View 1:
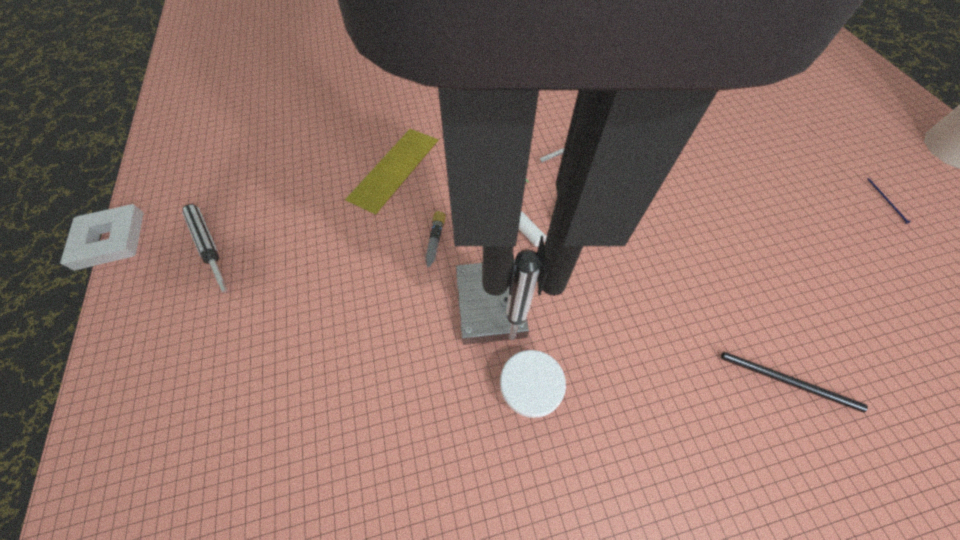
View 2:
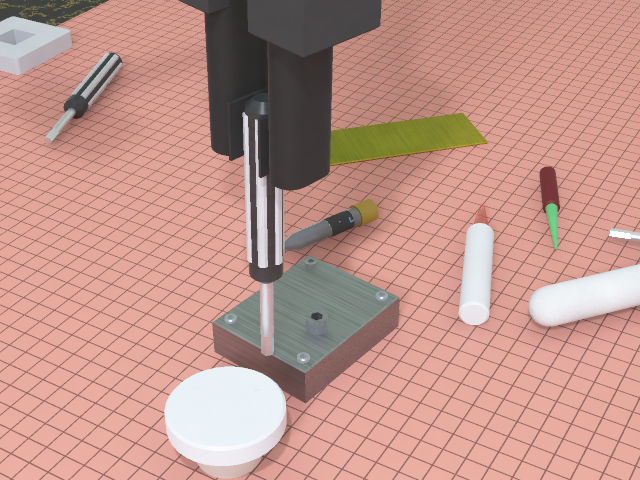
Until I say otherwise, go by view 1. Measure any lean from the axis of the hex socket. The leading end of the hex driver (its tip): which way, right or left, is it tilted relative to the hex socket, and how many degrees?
Left, 2°
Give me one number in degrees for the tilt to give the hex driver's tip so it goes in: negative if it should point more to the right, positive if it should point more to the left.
-2°
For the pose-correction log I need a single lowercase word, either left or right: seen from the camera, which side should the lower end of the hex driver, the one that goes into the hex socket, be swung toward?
right
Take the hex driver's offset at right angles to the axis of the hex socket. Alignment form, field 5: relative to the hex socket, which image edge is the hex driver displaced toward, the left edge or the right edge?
Right edge
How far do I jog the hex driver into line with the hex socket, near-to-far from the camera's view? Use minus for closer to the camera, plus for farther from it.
+29.1 mm
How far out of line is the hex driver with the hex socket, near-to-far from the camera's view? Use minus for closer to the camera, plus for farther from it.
-29.1 mm
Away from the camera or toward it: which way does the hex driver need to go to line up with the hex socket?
away
